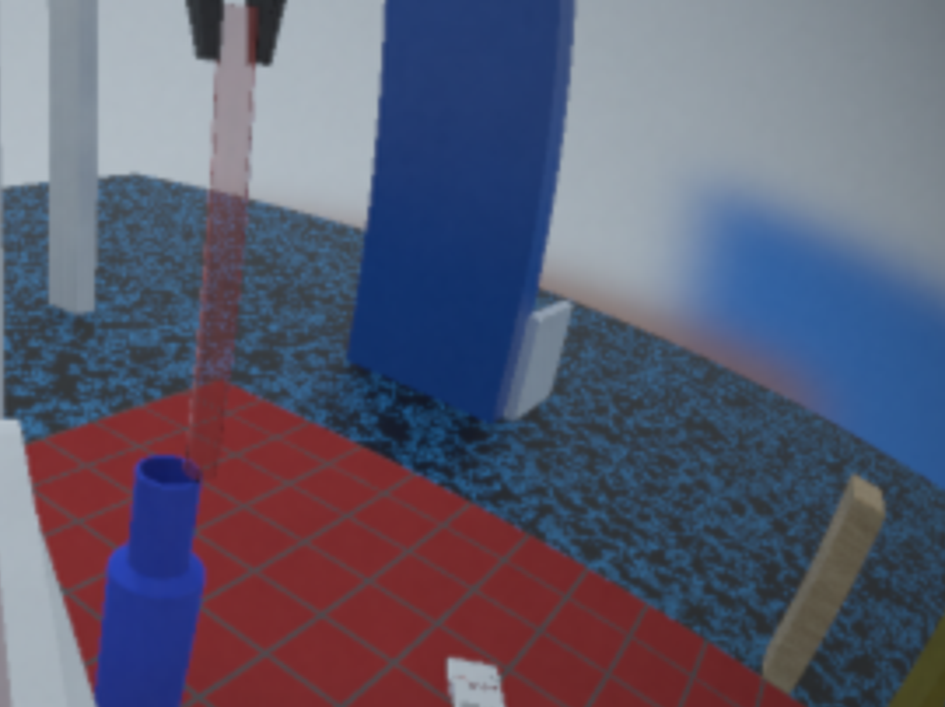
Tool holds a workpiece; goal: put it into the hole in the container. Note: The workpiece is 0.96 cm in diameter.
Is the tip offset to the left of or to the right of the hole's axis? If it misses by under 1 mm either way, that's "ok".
right
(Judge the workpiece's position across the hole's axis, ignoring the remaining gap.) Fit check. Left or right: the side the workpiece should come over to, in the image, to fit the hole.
Left
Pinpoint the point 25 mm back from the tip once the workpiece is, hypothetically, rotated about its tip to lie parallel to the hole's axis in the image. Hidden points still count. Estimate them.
(210, 389)
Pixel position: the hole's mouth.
(169, 470)
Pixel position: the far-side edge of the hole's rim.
(171, 456)
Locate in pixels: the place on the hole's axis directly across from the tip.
(169, 464)
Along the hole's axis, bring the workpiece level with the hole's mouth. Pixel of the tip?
(199, 477)
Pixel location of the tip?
(200, 471)
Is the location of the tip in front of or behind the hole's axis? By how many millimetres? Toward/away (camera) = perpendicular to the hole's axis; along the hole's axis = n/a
2 mm in front
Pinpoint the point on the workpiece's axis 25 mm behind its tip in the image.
(210, 389)
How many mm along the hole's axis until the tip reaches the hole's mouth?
2 mm
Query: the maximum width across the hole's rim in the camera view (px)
58
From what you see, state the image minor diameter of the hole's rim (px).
28
